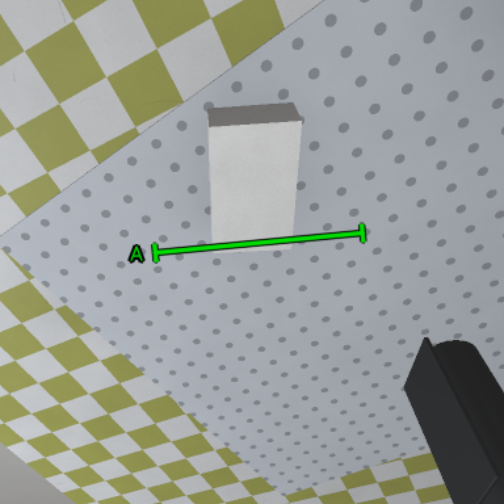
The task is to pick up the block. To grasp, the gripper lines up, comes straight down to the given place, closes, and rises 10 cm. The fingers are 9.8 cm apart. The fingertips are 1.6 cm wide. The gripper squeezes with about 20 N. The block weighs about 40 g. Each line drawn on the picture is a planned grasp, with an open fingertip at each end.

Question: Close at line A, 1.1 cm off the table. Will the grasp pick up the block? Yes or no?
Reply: Yes
